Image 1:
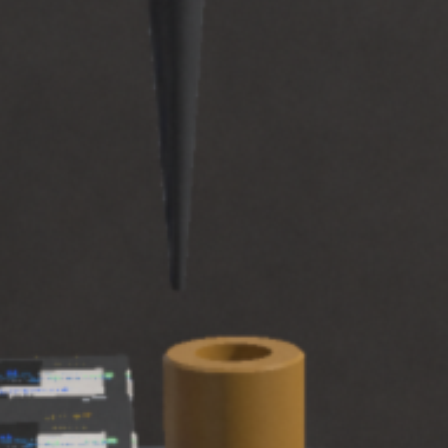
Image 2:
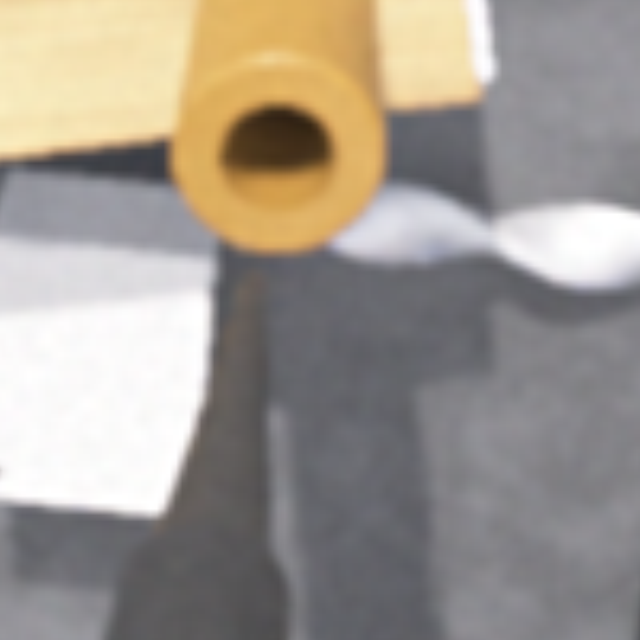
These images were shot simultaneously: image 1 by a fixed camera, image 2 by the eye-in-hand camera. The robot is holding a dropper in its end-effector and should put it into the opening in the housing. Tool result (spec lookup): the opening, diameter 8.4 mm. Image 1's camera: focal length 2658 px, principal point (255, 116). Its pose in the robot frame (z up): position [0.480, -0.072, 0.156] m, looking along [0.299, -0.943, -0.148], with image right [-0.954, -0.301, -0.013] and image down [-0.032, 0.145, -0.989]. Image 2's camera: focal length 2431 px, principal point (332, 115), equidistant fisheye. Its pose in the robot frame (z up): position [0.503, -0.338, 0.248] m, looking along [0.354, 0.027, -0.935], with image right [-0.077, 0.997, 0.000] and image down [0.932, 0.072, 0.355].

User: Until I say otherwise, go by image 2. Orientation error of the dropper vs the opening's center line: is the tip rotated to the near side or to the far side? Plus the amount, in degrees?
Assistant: 0°
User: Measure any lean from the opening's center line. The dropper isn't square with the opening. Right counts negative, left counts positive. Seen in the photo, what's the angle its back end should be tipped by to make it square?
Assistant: -2°
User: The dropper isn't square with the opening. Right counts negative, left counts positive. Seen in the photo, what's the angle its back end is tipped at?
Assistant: 2°
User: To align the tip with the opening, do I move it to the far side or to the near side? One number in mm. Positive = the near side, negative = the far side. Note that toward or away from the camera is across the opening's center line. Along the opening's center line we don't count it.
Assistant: 6.6
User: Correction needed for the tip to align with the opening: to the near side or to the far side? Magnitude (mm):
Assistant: Near side, 6.6 mm
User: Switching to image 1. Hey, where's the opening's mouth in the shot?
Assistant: (233, 352)
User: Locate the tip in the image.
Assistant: (177, 289)
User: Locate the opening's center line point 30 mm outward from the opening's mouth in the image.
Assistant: (229, 76)
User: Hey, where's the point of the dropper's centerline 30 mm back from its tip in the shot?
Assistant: (175, 13)
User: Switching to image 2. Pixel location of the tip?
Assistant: (254, 278)
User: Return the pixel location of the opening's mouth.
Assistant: (278, 157)
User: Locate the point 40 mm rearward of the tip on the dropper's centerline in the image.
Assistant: (206, 583)
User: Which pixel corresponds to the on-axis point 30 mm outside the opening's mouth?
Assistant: (267, 345)
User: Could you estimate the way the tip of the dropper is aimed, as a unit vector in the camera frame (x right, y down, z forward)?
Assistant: [0.04, -0.36, 0.93]
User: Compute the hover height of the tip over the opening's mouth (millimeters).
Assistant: 6.3 mm
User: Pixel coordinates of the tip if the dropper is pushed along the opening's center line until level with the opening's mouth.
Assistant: (257, 241)
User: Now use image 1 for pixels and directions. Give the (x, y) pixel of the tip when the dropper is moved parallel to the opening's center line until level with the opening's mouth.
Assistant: (178, 346)
